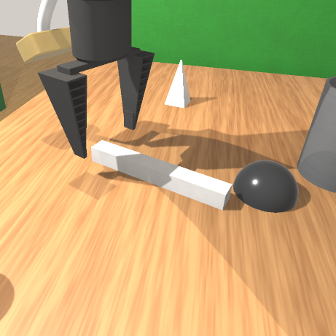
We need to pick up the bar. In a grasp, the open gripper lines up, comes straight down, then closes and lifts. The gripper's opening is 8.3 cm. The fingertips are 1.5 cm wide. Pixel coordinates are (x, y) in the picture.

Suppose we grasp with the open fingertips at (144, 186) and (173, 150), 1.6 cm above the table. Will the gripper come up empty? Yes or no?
No
